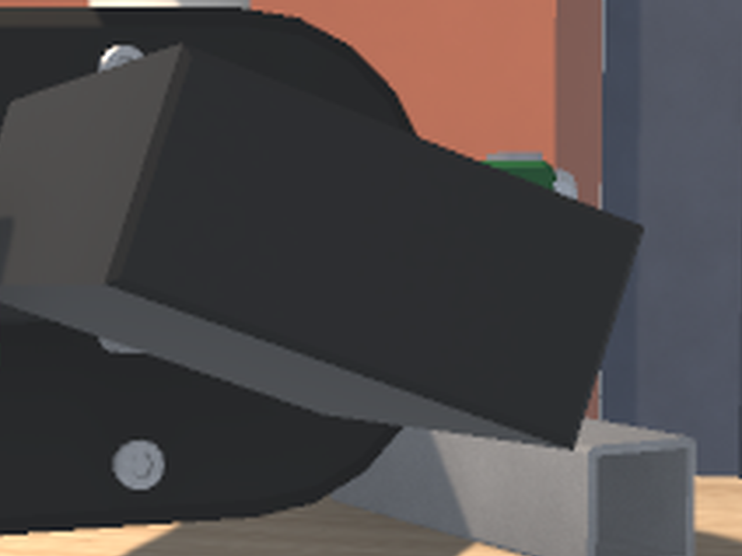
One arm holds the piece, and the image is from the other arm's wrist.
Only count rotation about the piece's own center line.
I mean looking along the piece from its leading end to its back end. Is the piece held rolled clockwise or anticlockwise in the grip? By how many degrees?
clockwise, 21 degrees

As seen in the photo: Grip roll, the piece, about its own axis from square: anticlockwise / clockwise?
clockwise

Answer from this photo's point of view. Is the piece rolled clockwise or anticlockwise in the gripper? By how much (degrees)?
clockwise, 21 degrees
